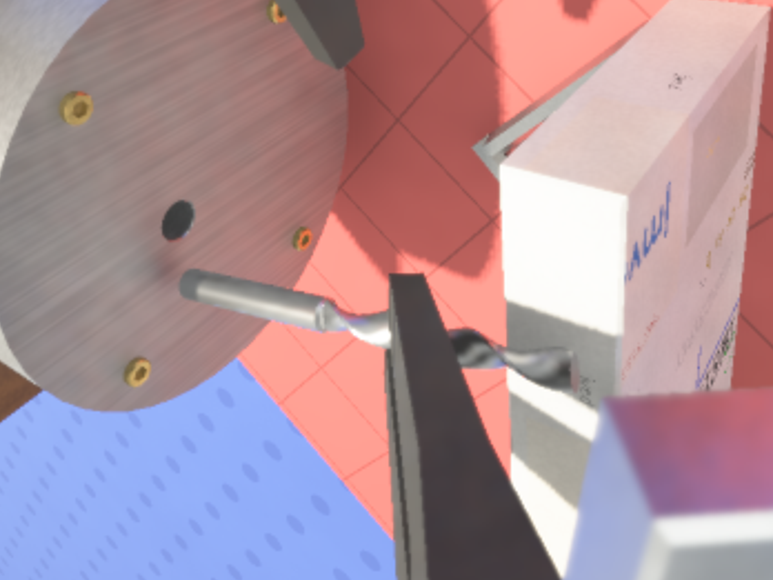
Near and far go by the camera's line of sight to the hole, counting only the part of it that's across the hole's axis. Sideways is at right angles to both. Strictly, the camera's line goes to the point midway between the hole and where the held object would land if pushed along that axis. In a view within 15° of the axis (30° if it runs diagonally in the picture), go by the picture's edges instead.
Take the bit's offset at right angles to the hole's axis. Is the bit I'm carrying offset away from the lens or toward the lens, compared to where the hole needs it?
It's offset away from the lens.

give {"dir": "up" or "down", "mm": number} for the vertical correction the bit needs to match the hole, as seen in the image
{"dir": "up", "mm": 9.2}

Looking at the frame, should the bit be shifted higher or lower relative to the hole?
Higher

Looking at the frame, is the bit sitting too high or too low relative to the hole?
Too low

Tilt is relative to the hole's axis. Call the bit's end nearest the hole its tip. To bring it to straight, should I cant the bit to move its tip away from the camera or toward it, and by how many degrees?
Tip toward the camera, 11°

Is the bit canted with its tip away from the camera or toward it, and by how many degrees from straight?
Tip away from the camera, 11°

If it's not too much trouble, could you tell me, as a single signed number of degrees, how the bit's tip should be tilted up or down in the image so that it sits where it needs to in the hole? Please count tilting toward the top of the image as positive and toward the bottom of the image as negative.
+9°

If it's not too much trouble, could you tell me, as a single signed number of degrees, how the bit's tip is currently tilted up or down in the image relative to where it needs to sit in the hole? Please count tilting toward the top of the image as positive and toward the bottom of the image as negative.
-9°

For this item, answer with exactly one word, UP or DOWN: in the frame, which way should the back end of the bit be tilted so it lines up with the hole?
DOWN
